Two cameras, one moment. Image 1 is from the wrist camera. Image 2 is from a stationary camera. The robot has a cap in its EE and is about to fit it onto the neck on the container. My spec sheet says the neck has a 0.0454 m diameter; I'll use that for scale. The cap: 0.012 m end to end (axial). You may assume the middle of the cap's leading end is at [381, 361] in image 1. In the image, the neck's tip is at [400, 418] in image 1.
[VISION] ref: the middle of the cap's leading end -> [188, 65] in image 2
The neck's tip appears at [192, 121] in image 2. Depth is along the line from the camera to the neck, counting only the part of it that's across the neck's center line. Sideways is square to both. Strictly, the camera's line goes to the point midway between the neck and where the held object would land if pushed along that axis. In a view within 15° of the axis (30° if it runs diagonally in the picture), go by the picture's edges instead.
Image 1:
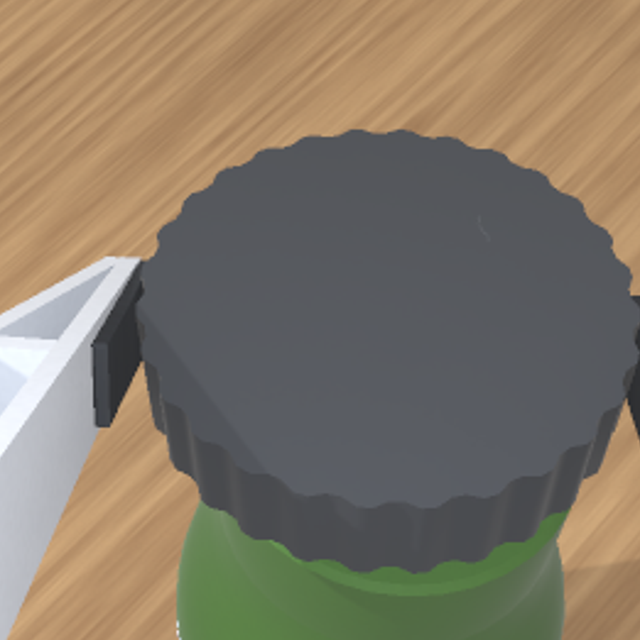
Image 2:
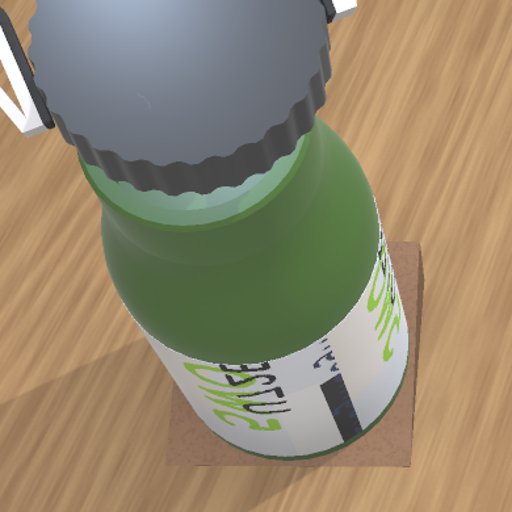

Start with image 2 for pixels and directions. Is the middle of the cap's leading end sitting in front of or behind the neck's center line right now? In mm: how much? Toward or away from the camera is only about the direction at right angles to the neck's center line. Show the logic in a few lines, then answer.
Image 2: leading end at [188, 65], neck at [192, 121]
Image 1: leading end at [381, 361], neck at [400, 418]
Let g be the gap along the axis, d the offset away from image 2's camera, and s the offset to the right in image 2
s ≈ 3.4 mm
In image 2 it looks 9.5 mm out along the axis: 0.52 g + 0.85 d - 0.01 s = 9.5
In image 1 it looks 5.8 mm out along the axis: 0.55 g - 0.83 d - 0.08 s = 5.8
Solving: g = 14.5 mm, d = 2.3 mm
So: Behind, 2.3 mm

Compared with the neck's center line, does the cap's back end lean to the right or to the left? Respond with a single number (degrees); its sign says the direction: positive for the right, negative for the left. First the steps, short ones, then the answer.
Leading end at [188, 65]
10 mm back along its center line: [179, 37]
If it were straight, that would be at [176, 36]
The difference has a component of 2.5 px to the right
At about 5.68 px/mm, that's 2.5 / 5.68 = 0.4 mm
Its back end leans asin(0.4 / 10) = 2° that way, so its leading end points to the left
So: 2

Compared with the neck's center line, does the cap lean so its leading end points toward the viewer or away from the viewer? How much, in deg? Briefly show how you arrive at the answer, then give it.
If it were straight, the cap would be seen about 33° from end-on
It's seen about 31° from end-on
Its back end leans 33 - 31 = 2° toward the viewer, so its leading end points away from the viewer
So: Away, 2 degrees
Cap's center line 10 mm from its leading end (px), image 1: [386, 303]
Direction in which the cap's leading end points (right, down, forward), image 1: [0.00, 0.68, 0.73]
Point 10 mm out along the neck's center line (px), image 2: [181, 95]
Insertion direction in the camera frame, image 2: [0.03, 0.33, 0.94]
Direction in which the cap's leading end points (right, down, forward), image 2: [-0.03, 0.32, 0.95]
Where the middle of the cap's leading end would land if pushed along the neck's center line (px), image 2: [205, 105]
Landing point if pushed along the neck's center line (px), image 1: [371, 430]

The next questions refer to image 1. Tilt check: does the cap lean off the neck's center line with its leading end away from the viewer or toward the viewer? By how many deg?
Toward, 2 degrees

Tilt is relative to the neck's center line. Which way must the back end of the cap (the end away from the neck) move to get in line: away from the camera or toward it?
Toward it
